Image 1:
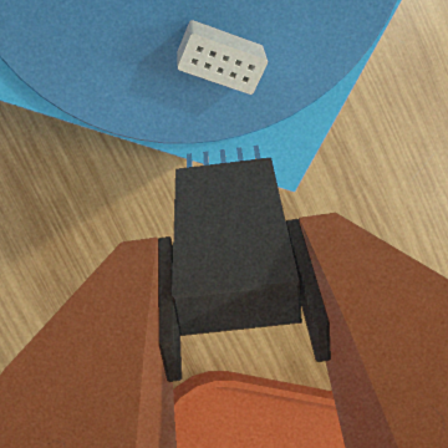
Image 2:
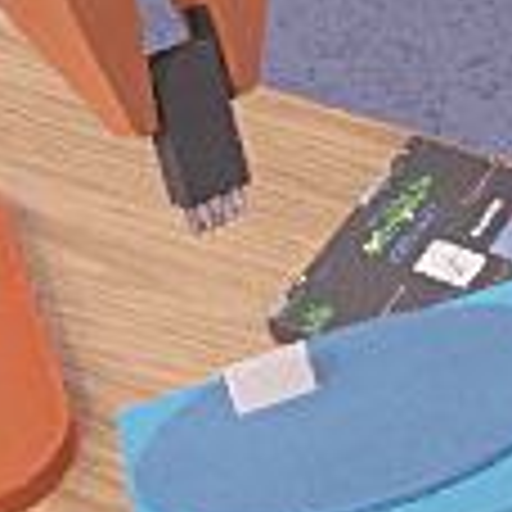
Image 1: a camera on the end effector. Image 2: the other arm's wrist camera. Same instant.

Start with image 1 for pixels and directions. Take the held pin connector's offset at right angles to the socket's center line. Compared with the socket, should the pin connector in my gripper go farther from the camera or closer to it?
It should go closer to the camera.
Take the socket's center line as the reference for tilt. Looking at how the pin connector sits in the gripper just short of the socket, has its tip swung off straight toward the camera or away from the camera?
Its tip has swung 2° away from the camera.
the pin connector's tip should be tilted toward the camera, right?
yes
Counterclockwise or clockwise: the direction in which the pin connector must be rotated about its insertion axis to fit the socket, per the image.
clockwise
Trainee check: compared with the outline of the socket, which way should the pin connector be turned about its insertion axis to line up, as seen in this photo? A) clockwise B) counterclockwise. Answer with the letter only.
A
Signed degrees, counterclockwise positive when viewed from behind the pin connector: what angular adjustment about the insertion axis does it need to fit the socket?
-29
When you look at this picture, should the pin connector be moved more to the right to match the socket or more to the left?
right
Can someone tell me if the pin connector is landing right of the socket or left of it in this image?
It's landing left of it.
